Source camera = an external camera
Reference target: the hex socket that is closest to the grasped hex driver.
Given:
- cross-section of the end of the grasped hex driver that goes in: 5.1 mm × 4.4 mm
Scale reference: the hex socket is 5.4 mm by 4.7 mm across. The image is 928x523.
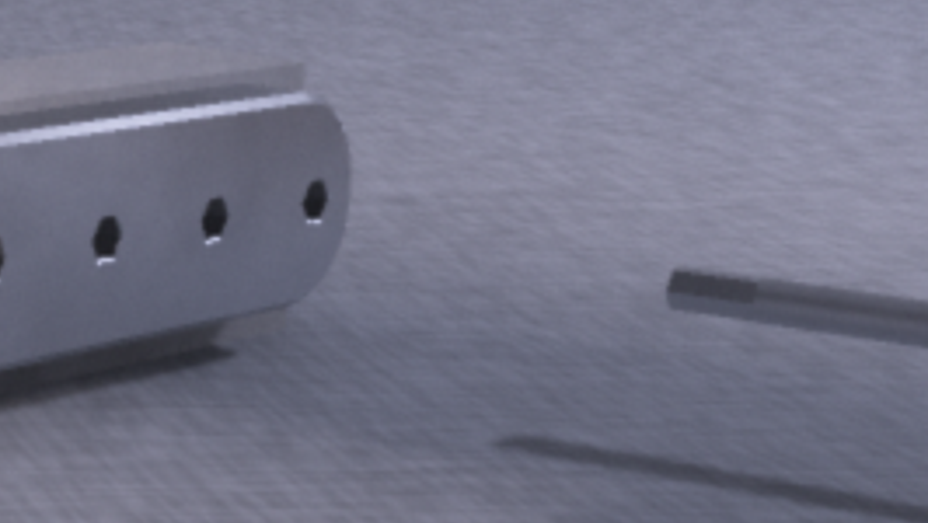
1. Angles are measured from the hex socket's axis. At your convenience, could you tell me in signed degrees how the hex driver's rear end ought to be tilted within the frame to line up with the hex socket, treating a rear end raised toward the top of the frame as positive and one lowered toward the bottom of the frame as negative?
-2°
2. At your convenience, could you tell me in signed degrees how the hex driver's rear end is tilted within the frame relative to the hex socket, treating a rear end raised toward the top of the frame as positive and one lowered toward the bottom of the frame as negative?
+2°
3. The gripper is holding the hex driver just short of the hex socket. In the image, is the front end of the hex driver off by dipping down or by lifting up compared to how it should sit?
down
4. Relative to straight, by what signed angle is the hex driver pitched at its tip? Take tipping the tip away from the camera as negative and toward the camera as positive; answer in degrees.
+7°
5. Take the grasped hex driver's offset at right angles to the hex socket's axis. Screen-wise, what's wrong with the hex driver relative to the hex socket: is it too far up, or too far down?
It's too far down on the screen.
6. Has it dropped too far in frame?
Yes
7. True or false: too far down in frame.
True
